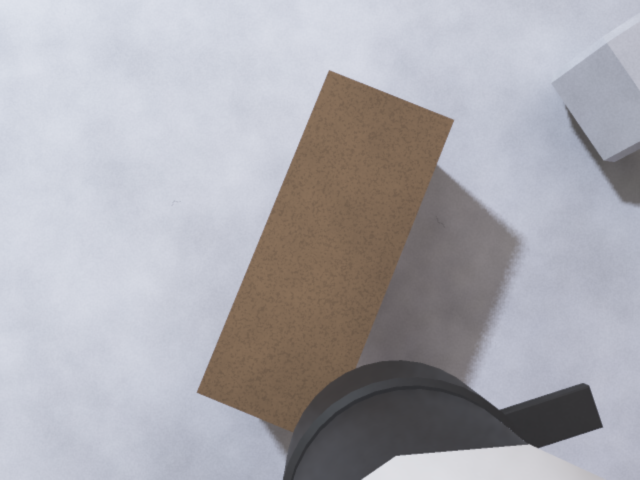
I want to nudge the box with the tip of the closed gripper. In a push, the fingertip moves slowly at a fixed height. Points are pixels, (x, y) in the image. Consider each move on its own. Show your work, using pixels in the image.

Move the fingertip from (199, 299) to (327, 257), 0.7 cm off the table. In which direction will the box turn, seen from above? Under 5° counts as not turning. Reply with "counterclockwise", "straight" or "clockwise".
Center of mass: (326, 257)
The line of the push goes through the center of mass.
The fingertip meets that side 40° from head-on, so it slides along it, and the force ends up right of the center of mass.
That turns it counterclockwise.
Answer: counterclockwise

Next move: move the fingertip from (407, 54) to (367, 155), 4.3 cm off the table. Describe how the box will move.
Center of mass: (326, 257)
The line of the push goes through the center of mass.
That leaves almost no lever to turn it.
Answer: It slides along with almost no turn.
